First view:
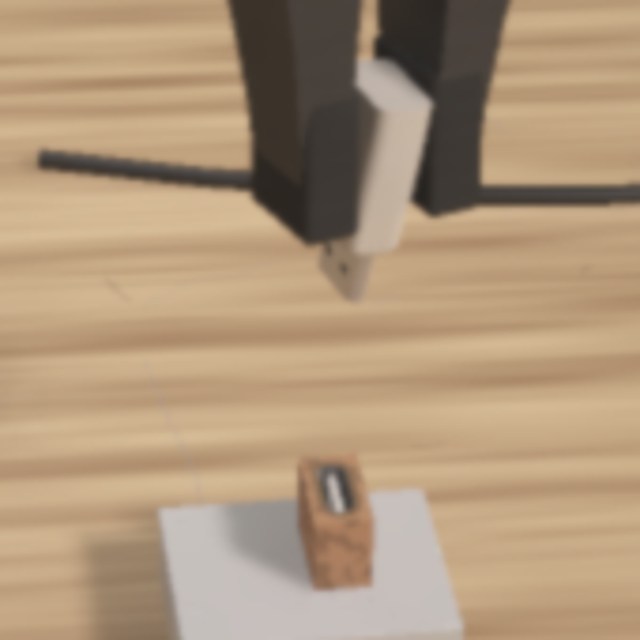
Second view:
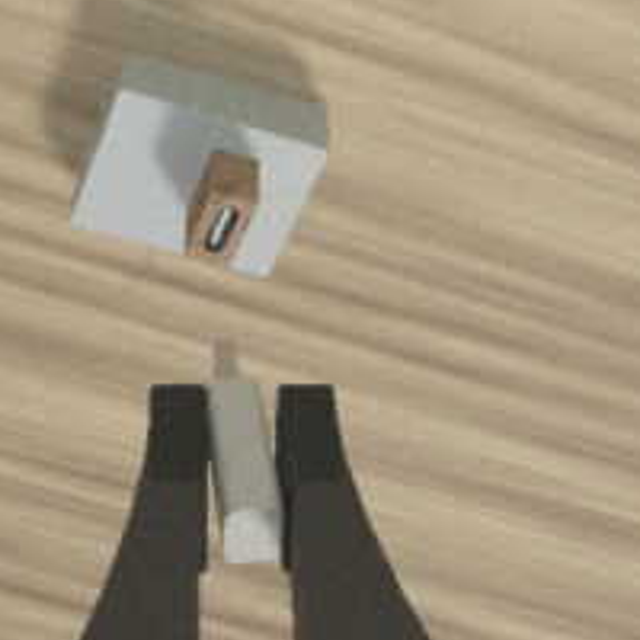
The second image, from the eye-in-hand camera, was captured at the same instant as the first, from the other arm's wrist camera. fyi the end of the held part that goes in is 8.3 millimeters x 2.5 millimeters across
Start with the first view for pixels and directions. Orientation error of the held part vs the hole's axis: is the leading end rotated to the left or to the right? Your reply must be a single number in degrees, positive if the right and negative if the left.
-10
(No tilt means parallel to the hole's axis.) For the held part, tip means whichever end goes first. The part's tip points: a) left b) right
a
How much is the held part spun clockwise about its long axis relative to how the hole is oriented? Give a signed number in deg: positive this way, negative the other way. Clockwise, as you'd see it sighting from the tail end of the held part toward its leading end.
-19
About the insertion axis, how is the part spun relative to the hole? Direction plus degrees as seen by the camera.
CCW 19°
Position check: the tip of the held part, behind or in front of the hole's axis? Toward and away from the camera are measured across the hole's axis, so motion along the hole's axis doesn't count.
behind
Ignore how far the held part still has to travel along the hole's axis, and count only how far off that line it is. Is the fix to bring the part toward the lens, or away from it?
Toward the lens, 1.9 mm.
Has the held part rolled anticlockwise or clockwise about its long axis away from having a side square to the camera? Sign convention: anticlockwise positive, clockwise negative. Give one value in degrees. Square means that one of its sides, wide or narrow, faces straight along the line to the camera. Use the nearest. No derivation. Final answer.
35
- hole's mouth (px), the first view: (336, 488)
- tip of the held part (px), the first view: (340, 283)
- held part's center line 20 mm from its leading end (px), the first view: (377, 124)
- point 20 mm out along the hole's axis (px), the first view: (339, 342)
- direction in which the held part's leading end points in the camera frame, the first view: [-0.20, 0.77, 0.60]
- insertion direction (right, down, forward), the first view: [-0.03, 0.79, 0.61]
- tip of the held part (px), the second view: (223, 358)
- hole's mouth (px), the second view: (220, 229)
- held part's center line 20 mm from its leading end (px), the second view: (247, 498)
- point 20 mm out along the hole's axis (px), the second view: (217, 331)
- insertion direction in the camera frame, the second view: [0.02, -0.55, 0.83]
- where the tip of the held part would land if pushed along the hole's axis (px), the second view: (226, 220)
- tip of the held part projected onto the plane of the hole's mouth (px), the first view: (335, 478)
